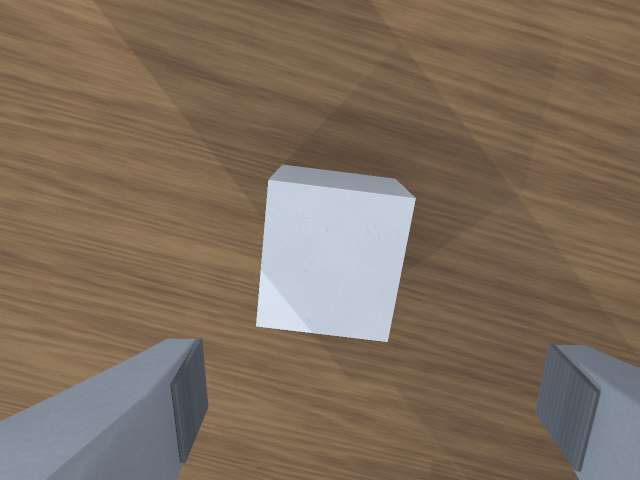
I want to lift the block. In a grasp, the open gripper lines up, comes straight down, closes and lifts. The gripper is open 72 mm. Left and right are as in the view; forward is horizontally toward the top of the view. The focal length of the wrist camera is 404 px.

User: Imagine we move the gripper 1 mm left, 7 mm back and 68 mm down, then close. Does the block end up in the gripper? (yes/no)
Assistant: yes
